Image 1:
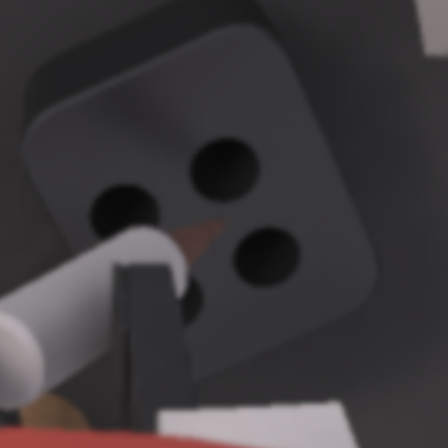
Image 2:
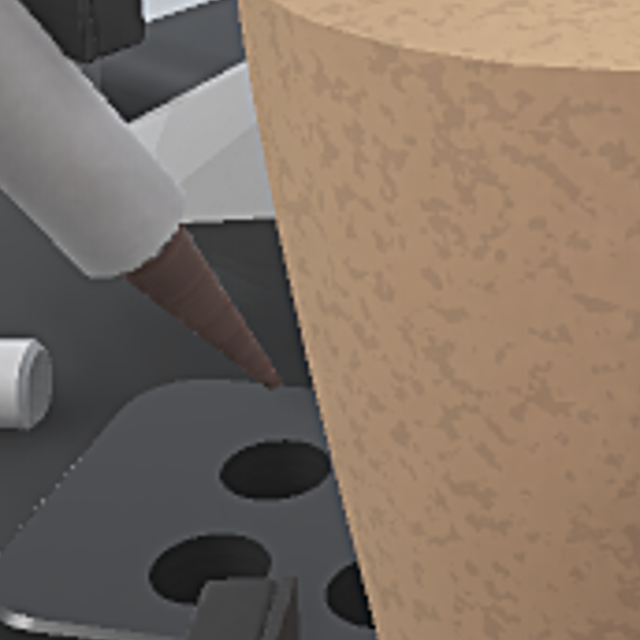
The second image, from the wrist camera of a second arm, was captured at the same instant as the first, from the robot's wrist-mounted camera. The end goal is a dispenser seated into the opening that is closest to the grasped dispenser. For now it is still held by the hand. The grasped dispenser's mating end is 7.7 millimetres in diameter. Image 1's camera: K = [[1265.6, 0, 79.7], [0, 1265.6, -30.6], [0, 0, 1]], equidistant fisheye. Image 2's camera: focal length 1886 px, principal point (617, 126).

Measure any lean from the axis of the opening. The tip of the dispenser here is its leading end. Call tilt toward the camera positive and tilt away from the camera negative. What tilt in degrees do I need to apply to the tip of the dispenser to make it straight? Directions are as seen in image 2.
+16°
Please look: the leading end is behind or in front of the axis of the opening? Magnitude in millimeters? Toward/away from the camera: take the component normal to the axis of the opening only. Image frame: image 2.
in front, 3.9 mm
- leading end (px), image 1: (220, 223)
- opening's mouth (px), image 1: (224, 170)
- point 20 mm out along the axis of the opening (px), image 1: (243, 225)
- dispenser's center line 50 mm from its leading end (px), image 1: (44, 332)
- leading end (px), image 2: (274, 383)
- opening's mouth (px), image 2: (275, 469)
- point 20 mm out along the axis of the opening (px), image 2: (261, 293)
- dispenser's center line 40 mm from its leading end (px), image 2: (22, 109)
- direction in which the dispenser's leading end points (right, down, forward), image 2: [0.41, 0.66, 0.63]
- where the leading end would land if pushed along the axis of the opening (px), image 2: (282, 489)
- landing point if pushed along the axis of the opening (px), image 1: (210, 190)
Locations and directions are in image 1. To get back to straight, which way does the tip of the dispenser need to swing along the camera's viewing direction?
Toward the camera
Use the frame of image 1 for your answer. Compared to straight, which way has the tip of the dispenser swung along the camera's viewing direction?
Away from the camera
